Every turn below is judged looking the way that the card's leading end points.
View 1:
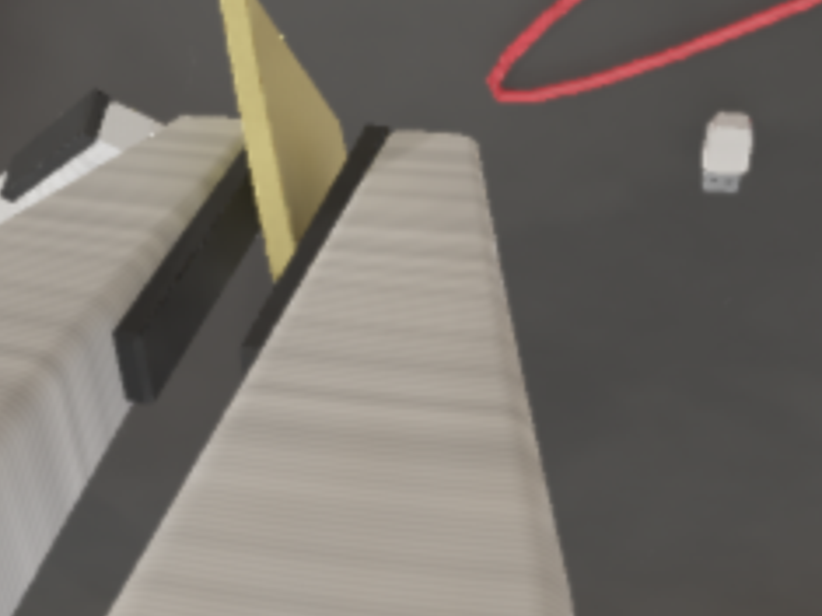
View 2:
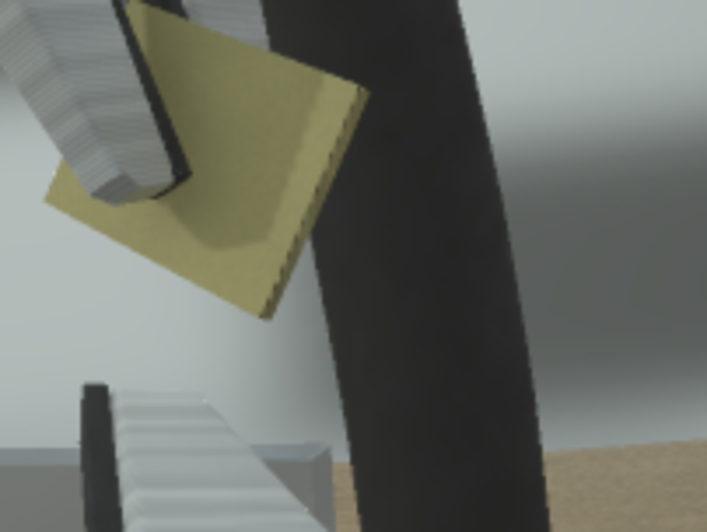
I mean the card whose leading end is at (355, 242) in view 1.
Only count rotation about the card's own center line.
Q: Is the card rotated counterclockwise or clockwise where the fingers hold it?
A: Counterclockwise
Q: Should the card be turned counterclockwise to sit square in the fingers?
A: No
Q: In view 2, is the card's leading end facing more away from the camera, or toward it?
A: Toward
